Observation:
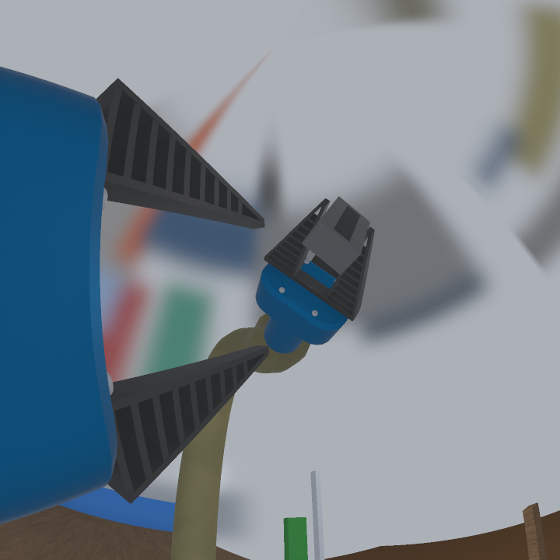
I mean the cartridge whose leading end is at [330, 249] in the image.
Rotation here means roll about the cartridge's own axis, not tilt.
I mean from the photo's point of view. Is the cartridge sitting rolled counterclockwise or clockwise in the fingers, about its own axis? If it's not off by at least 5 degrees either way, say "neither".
Clockwise
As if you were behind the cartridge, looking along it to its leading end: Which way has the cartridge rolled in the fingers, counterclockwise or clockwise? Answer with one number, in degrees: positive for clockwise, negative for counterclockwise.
-9.8
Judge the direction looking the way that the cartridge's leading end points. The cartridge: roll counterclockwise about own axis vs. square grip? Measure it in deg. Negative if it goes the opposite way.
9.8
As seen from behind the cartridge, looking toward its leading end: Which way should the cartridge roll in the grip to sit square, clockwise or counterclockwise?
Clockwise
